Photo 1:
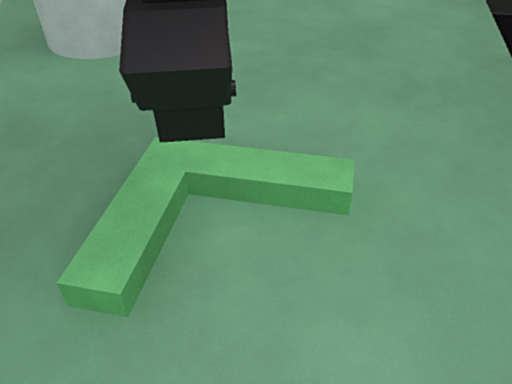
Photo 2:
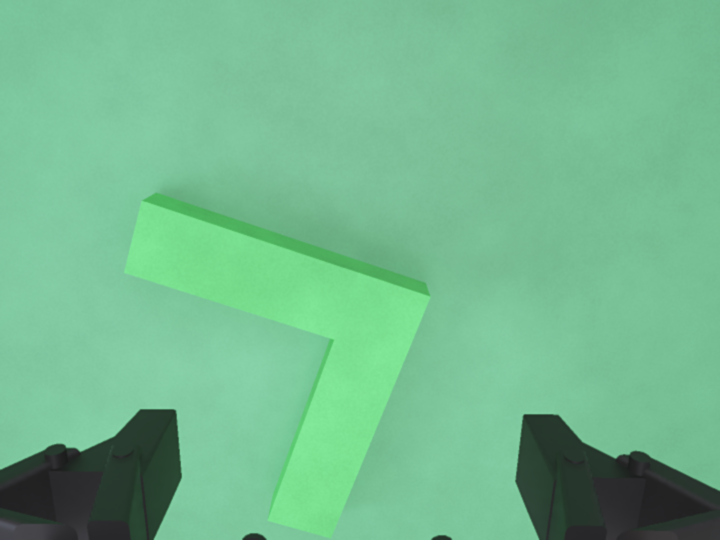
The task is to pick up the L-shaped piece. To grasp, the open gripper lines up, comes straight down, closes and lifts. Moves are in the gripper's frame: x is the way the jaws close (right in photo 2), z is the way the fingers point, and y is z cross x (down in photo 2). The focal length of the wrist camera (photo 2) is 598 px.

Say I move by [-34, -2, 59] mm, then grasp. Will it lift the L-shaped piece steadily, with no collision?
No.
